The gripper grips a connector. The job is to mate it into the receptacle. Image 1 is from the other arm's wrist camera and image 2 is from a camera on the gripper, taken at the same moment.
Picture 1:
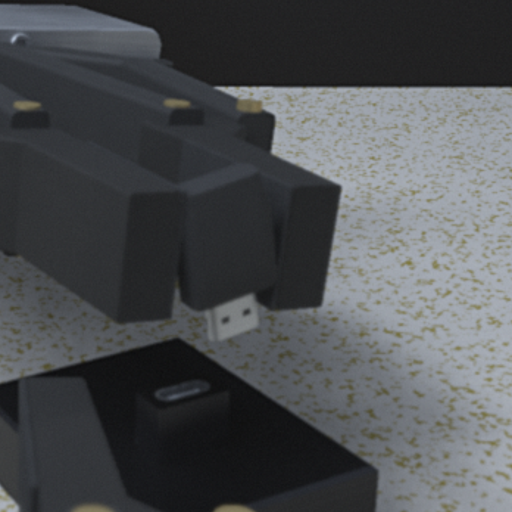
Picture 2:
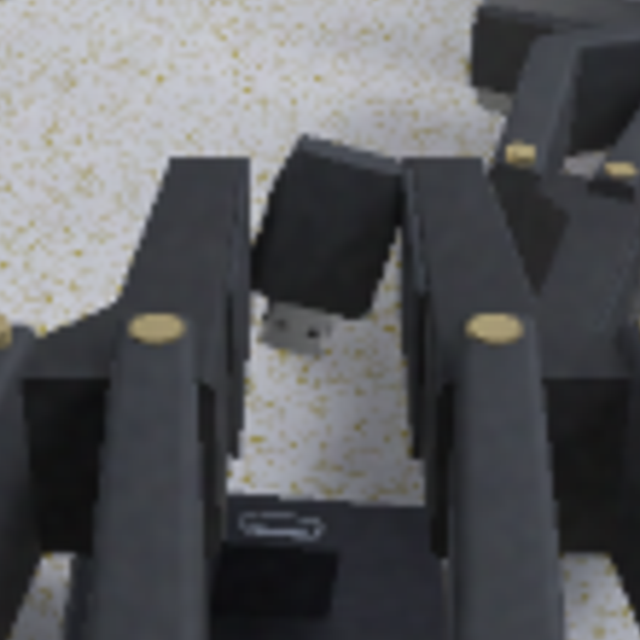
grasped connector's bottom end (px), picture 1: (233, 332)
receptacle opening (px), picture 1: (182, 390)
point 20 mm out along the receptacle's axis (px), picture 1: (183, 278)
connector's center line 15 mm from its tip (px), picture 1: (223, 243)
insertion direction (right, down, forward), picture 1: [0.07, 0.91, 0.41]
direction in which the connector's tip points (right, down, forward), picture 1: [0.20, 0.86, 0.46]
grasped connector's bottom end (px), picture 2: (289, 348)
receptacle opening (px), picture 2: (280, 525)
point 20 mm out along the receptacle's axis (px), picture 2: (303, 377)
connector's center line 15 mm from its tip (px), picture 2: (326, 236)
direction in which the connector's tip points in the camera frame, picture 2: [-0.28, 0.90, 0.32]
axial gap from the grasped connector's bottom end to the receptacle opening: 15.8 mm
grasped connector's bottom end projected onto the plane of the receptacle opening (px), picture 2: (273, 459)
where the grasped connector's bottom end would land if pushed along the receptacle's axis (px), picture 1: (231, 423)
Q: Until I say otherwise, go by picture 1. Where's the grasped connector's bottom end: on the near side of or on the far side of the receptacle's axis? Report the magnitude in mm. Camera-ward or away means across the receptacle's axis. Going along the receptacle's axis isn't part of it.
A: near side, 10.9 mm
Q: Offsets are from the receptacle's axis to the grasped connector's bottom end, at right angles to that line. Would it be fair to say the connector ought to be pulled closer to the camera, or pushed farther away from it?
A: pushed
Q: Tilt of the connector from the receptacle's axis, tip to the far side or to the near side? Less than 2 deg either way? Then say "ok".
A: far side
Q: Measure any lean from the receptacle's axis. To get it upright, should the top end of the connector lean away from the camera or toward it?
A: away
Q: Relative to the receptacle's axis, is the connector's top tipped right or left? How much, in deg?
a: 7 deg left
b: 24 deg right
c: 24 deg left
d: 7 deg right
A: a
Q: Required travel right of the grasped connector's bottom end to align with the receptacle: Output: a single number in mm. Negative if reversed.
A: -7.9
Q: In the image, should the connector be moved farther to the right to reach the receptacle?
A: No
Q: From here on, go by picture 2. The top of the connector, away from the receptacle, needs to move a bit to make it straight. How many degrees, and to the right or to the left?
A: 9° to the left
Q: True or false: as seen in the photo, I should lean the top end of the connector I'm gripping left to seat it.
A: True
